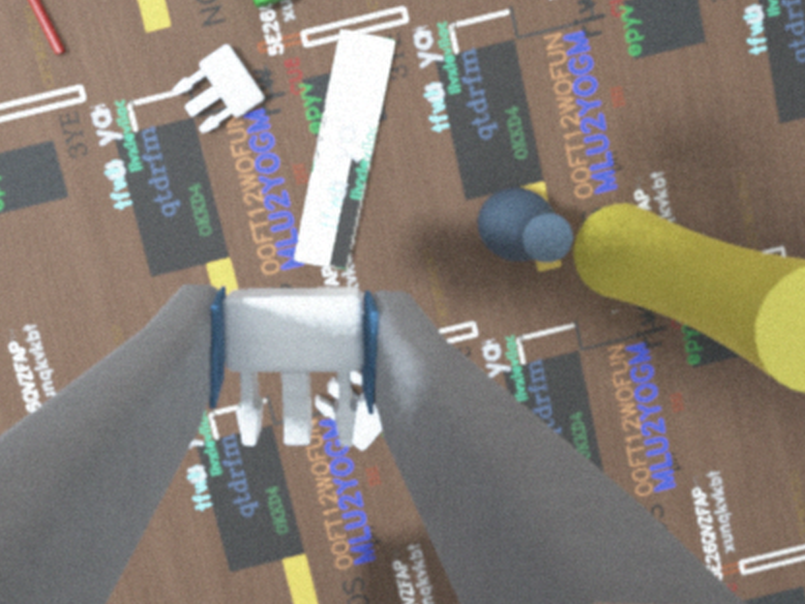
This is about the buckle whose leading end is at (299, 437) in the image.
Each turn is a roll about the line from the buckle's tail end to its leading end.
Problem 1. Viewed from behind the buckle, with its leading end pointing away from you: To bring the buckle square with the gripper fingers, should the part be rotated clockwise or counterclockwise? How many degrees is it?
6 degrees counterclockwise
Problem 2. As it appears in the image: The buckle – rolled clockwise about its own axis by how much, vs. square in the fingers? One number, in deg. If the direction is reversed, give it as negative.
+6
